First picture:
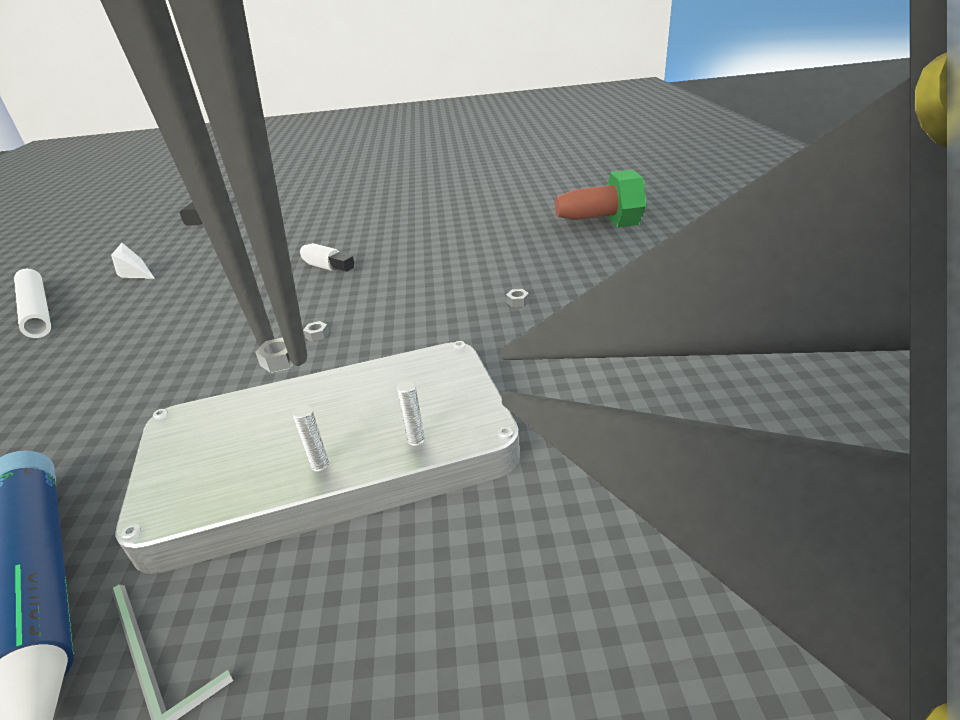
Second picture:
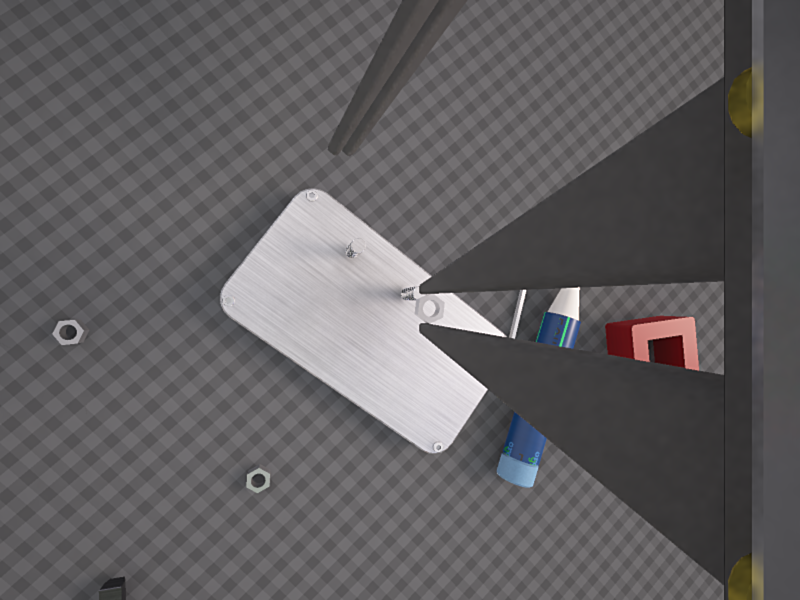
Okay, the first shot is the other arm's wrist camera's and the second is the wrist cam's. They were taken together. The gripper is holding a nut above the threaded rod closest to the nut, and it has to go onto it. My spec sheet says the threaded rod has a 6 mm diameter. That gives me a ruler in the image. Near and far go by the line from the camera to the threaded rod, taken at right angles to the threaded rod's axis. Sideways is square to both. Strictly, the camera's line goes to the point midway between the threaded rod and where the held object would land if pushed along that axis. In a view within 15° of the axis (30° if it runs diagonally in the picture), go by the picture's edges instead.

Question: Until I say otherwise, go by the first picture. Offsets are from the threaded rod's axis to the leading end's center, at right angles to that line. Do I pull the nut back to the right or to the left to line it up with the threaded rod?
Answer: right

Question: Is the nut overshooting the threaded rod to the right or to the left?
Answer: left

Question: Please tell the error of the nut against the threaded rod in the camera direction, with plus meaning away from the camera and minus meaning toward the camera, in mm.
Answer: +5.8 mm

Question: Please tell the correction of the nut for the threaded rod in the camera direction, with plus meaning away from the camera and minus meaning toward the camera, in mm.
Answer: -5.8 mm
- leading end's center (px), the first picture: (280, 362)
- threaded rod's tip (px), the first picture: (302, 411)
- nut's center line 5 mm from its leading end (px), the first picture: (275, 347)
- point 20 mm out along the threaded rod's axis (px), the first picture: (284, 355)
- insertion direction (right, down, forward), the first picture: [0.08, 0.82, 0.57]
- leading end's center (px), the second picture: (427, 308)
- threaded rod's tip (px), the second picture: (420, 293)
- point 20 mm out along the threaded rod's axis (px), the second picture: (435, 292)
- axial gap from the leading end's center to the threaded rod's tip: 14.7 mm
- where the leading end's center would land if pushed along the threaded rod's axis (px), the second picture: (416, 307)
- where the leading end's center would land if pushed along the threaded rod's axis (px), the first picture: (293, 401)

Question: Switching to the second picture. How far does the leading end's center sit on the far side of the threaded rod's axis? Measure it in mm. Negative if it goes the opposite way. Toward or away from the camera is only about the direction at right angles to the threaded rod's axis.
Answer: -1.4

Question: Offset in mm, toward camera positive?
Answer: 1.4 mm
